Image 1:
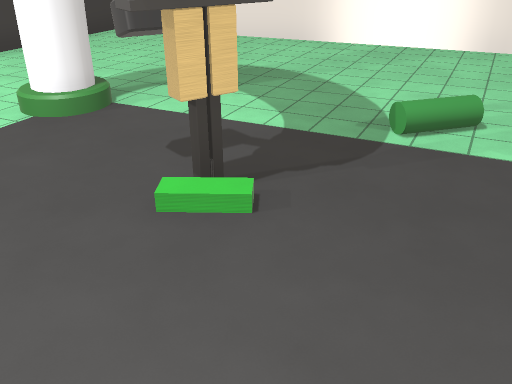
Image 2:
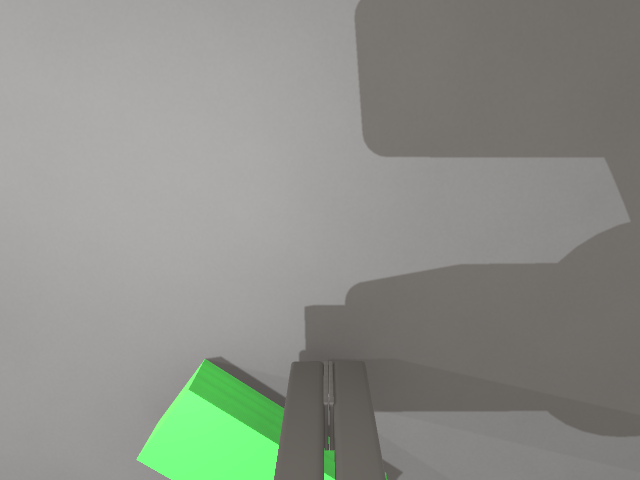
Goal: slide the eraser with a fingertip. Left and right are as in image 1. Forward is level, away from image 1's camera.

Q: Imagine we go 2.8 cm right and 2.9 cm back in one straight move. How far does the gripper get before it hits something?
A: About 1.0 cm
